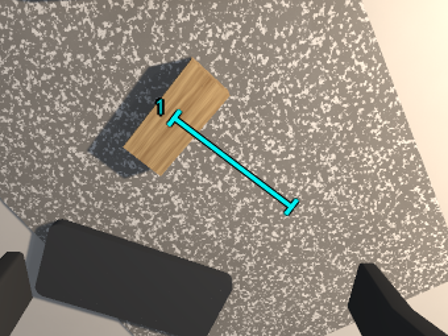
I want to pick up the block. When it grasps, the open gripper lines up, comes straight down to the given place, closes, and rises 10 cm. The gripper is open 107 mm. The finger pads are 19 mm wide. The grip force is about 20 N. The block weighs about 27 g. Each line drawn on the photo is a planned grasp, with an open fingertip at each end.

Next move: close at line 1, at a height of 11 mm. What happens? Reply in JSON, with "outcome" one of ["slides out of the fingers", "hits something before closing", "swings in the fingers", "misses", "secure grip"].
{"outcome": "hits something before closing"}
